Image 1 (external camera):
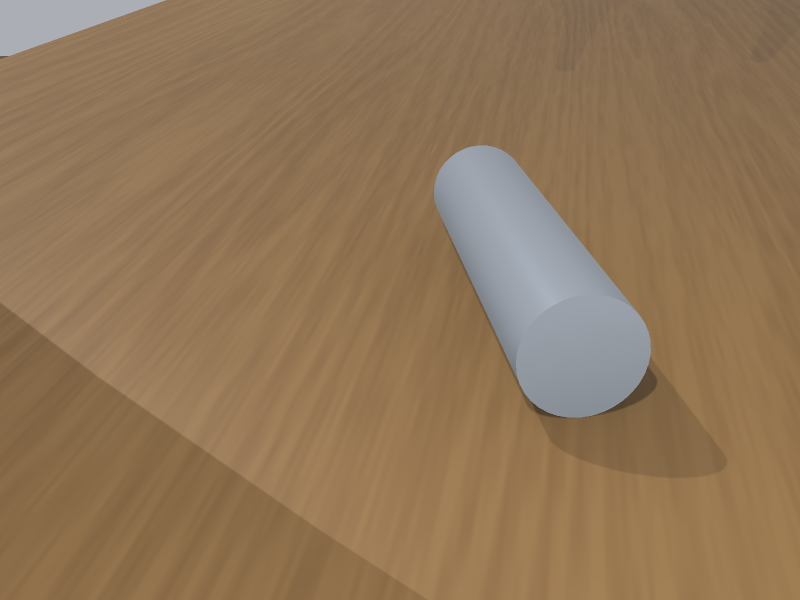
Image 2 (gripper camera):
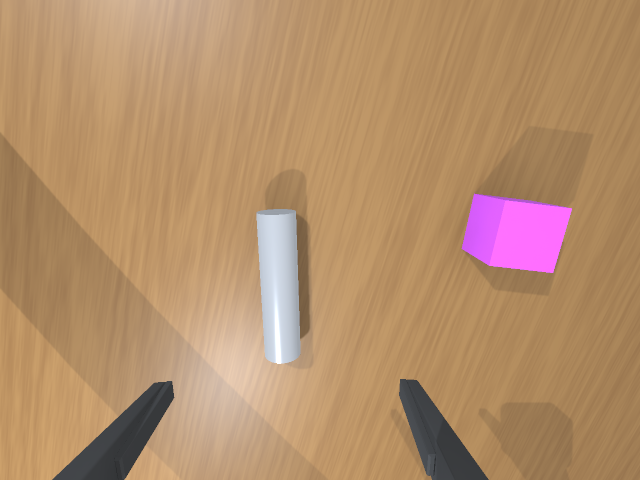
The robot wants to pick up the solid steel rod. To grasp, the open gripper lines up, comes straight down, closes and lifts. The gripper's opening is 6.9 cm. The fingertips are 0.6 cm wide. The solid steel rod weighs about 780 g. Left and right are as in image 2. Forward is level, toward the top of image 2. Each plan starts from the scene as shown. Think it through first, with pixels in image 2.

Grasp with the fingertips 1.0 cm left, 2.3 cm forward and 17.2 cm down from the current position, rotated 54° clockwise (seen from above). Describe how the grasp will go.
Open fingertips: (264, 183) and (318, 252)
Their height above the table: 2.2 cm
Way in: clear.
The fingers overlap it by 0.8 cm from their tips.
They meet a corner or a slope.
That's too steep for friction to hold.
Answer: It slips out as the fingers close.

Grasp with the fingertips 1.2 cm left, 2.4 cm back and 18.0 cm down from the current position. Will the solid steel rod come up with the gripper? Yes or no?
Open fingertips: (251, 272) and (333, 271)
Their height above the table: 1.4 cm
Way in: clear.
The fingers overlap it by 1.8 cm from their tips.
Width at the pads: 3.1 cm
Once gripped, the pads press on it head-on.
Weight: about 780 g
Center of mass: (279, 286), 1.2 cm horizontally from the middle of where it's gripped
The pads can hold that.
Answer: Yes

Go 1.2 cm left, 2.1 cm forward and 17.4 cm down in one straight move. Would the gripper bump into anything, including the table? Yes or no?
Path of the gripper's tip: (286, 387) to (290, 220)
Height above the table: 19.4 cm to 2.0 cm
Nothing is in the way.
Answer: No

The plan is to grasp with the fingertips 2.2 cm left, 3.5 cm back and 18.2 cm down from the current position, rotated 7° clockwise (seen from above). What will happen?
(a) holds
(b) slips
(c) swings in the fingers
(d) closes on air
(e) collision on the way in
Open fingertips: (241, 279) and (321, 287)
Their height above the table: 1.2 cm
Way in: clear.
The fingers overlap it by 2.0 cm from their tips.
Width at the pads: 3.2 cm
Once gripped, the pads press on it about 5° from head-on.
Weight: about 780 g
Center of mass: (279, 286), 0.1 cm horizontally from the middle of where it's gripped
The pads can hold that.
Answer: a

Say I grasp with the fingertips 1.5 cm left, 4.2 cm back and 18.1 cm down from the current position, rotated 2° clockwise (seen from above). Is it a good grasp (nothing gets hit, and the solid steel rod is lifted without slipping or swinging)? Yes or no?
Open fingertips: (248, 289) and (328, 291)
Their height above the table: 1.3 cm
Way in: clear.
The fingers overlap it by 1.9 cm from their tips.
Width at the pads: 3.2 cm
Once gripped, the pads press on it head-on.
Weight: about 780 g
Center of mass: (279, 286), 0.6 cm horizontally from the middle of where it's gripped
The pads can hold that.
Answer: Yes

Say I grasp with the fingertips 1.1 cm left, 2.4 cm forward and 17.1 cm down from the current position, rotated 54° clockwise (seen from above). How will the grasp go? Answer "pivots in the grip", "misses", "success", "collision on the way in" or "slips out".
Open fingertips: (264, 182) and (318, 251)
Their height above the table: 2.3 cm
Way in: clear.
The fingers overlap it by 0.7 cm from their tips.
They meet a corner or a slope.
That's too steep for friction to hold.
Answer: slips out
